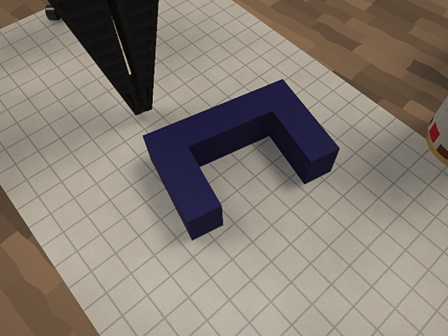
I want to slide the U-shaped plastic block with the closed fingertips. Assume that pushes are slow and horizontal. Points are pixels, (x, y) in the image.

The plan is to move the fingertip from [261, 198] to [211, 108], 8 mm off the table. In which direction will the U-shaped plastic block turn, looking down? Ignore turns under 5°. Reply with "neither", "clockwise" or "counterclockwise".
neither
